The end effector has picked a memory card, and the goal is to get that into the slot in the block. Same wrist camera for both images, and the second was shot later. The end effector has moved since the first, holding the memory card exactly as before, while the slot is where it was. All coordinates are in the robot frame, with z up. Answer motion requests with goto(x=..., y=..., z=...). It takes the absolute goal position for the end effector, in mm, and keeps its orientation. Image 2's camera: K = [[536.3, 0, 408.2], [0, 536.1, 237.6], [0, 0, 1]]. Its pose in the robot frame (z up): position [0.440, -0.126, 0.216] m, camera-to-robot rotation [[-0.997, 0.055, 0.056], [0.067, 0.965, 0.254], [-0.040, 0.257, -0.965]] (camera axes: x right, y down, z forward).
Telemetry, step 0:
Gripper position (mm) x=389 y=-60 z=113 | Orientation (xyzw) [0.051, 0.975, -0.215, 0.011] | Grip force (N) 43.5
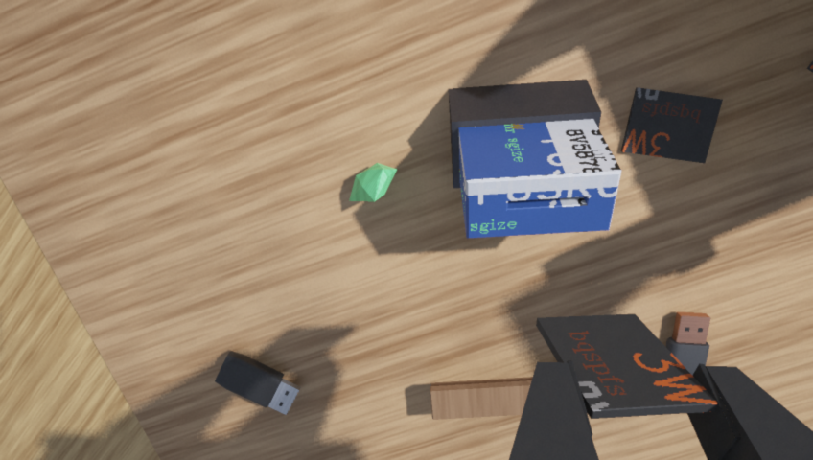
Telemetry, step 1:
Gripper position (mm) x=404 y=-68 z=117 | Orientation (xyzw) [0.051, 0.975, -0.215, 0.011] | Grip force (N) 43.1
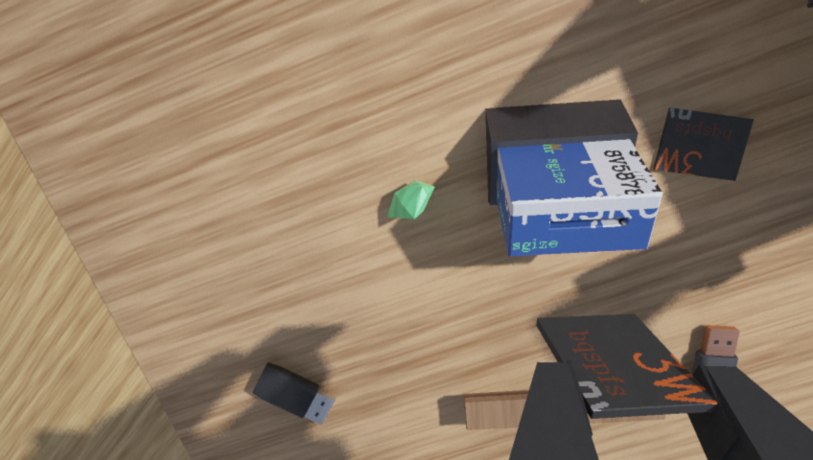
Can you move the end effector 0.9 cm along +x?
goto(x=413, y=-68, z=117)
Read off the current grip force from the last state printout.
43.1 N
